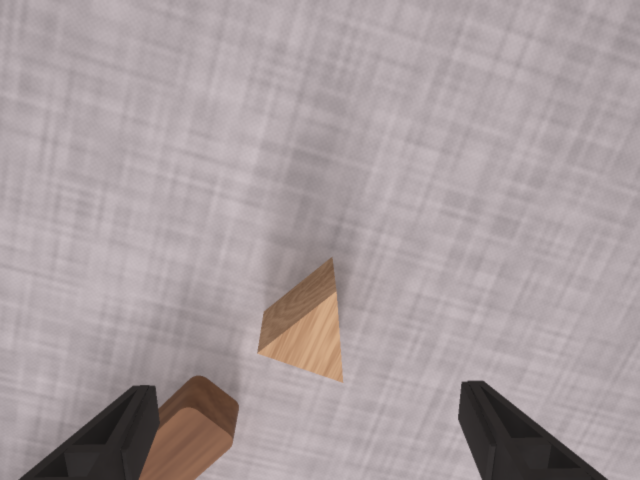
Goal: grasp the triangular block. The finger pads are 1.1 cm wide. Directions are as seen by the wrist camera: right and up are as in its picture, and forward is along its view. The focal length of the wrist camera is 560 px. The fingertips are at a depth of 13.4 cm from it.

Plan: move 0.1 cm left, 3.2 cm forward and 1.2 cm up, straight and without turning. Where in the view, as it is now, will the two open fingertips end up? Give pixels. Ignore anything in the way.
(186, 333) and (429, 330)

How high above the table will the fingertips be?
4.6 cm

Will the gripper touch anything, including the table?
No.
